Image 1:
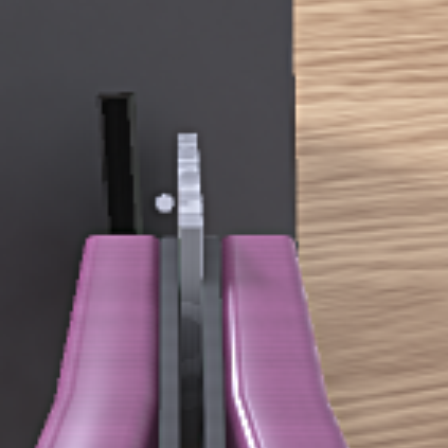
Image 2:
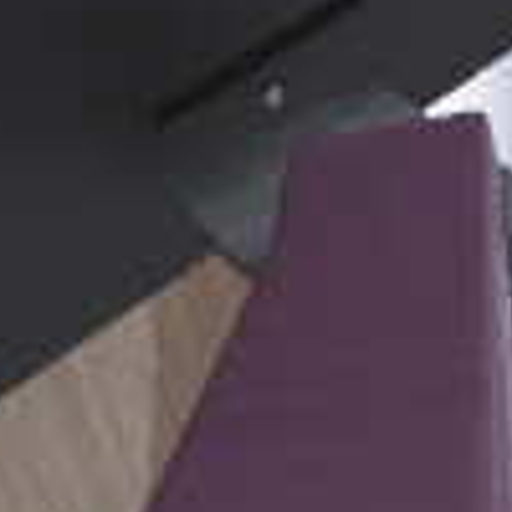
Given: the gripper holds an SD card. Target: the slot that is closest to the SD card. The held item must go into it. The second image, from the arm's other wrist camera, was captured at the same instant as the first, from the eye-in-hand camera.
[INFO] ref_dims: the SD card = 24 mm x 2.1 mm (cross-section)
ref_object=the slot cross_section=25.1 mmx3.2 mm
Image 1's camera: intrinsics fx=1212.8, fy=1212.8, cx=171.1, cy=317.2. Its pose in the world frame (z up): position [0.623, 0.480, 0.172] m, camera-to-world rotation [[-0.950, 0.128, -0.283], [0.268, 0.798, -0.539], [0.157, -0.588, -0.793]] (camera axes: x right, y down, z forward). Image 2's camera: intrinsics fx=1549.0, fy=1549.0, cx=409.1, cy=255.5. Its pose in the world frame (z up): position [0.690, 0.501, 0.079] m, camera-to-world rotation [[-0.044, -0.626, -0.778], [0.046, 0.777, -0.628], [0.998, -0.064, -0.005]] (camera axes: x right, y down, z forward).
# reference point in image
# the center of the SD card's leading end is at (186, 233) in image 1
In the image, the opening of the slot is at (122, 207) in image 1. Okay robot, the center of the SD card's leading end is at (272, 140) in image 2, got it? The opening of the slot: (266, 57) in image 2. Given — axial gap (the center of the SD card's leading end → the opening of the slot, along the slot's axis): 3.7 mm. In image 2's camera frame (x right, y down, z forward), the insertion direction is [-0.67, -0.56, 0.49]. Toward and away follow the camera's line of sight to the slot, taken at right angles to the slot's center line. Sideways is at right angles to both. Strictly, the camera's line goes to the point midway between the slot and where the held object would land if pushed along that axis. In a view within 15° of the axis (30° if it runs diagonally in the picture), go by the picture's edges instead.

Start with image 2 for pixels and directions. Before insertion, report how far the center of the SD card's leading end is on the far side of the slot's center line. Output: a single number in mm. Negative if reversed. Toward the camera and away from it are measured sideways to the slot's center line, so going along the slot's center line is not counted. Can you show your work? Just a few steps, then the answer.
Image 2: leading end at (272, 140), slot at (266, 57)
Image 1: leading end at (186, 233), slot at (122, 207)
Let g be the gap along the axis, d the offset away from image 2's camera, and s the offset downward in image 2
s ≈ 5.8 mm
In image 2 it looks 5.4 mm out along the axis: 0.79 g + 0.62 d - 0.02 s = 5.4
In image 1 it looks -1.3 mm across the axis (down is positive): -0.9 d + 0.44 s = -1.3
Solving: g = 3.6 mm, d = 4.3 mm
Answer: 4.3
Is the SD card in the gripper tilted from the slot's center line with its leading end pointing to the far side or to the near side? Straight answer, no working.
far side
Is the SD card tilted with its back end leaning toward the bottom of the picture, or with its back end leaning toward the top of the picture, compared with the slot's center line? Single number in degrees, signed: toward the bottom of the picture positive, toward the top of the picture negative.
-2
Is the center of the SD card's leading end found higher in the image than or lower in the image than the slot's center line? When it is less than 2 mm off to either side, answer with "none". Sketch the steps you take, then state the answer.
Leading end at (272, 140), slot at (266, 57)
Gap along the axis ≈ 3.7 mm
Pushed straight in, it lands at (249, 121)
Its miss has a component of 59.5 px toward the bottom of the picture
Scale that way ≈ 10.28 px/mm
Offset = 59.5 / 10.28 = 5.8 mm
Answer: lower
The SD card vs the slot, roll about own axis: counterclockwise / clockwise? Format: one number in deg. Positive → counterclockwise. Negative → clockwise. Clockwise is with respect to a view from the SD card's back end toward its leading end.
-2
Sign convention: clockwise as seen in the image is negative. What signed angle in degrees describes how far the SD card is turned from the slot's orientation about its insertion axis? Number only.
-2
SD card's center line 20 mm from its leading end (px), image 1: (188, 299)
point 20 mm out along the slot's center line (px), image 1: (175, 239)
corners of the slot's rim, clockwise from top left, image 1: (103, 100), (129, 98), (141, 308), (116, 312)
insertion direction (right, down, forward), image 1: [-0.31, -0.25, 0.92]
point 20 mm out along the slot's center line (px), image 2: (404, 169)
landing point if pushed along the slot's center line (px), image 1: (176, 227)
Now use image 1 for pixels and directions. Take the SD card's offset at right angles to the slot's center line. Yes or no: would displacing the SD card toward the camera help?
Yes
